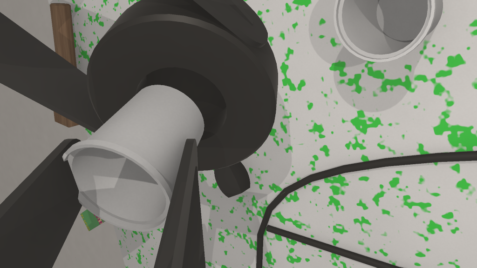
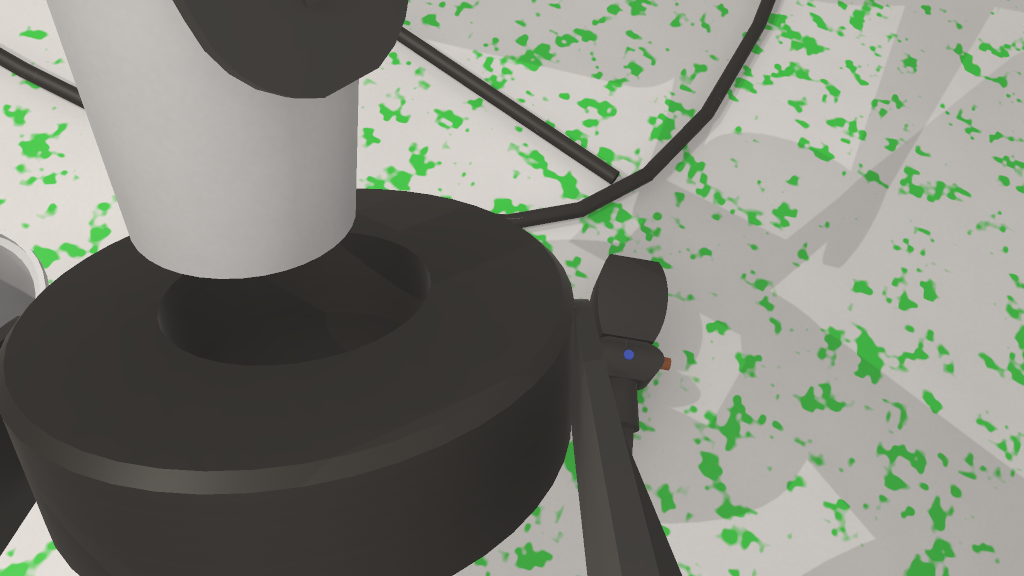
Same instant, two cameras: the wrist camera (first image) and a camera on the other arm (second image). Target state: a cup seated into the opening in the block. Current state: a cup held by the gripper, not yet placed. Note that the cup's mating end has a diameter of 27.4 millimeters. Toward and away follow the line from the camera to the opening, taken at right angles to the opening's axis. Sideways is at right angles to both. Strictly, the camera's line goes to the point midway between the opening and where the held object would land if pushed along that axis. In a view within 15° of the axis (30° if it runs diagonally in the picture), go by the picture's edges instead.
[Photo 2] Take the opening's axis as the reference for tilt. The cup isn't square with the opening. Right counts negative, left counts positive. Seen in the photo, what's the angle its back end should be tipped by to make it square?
2°
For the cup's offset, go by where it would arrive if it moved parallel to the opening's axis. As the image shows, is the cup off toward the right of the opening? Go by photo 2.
No
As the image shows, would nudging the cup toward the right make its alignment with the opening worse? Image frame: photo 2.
No
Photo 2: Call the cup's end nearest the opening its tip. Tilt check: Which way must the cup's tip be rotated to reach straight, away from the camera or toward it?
The tip must be rotated 9° toward the camera.
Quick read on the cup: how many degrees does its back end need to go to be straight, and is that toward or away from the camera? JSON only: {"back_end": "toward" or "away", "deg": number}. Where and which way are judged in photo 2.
{"back_end": "away", "deg": 9}
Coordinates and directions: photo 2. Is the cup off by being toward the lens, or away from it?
Toward the lens, 3.1 mm.
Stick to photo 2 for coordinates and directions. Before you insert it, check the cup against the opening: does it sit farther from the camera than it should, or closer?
Closer
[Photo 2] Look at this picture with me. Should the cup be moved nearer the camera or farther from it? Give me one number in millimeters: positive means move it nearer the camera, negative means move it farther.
-3.1 mm
